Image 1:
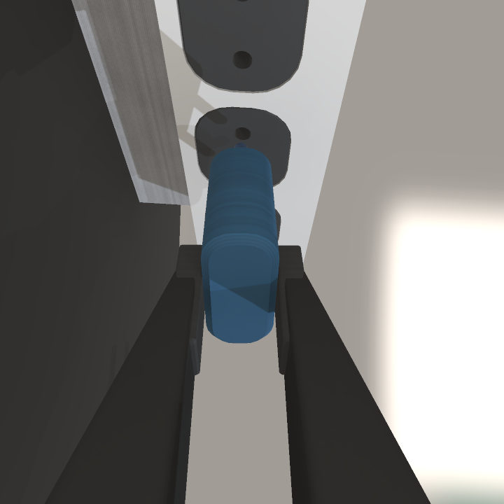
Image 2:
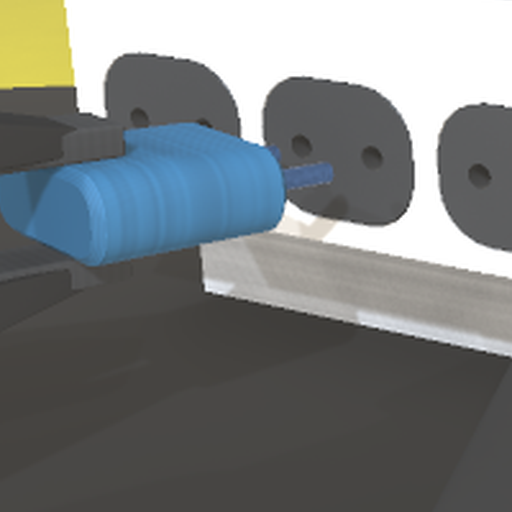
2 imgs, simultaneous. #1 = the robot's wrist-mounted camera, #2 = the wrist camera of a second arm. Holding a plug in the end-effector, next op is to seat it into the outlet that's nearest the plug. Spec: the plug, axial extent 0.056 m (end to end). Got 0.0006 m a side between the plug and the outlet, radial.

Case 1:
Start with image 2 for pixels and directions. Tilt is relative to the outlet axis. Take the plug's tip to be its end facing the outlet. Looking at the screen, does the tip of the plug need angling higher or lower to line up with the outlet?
Higher
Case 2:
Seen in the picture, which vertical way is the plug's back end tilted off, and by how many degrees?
Up, 11°
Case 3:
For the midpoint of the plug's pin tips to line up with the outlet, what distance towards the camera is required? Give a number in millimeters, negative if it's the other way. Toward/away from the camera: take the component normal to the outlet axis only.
1.1
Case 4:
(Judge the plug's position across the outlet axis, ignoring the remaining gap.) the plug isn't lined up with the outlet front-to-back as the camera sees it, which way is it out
back, away from the camera
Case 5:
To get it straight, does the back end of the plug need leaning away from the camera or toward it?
Toward the camera
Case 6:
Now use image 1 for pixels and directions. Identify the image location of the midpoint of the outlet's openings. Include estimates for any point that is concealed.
(242,153)
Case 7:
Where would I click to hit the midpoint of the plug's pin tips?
(240,173)
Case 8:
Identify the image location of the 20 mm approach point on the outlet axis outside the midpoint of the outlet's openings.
(238,198)
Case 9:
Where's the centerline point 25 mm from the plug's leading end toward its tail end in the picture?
(240,219)
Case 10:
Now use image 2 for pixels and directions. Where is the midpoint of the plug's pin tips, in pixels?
(302,163)
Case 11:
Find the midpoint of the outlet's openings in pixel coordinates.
(336,152)
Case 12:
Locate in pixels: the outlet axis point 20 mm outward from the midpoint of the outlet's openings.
(275,176)
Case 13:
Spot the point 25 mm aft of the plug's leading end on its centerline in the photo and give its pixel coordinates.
(196,180)
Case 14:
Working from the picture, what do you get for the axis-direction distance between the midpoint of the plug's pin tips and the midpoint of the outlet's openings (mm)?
9.9
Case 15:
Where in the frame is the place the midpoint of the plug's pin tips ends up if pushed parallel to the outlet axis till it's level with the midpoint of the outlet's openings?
(331,151)
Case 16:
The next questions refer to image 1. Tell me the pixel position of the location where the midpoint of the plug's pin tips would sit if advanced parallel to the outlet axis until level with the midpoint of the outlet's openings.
(242,151)
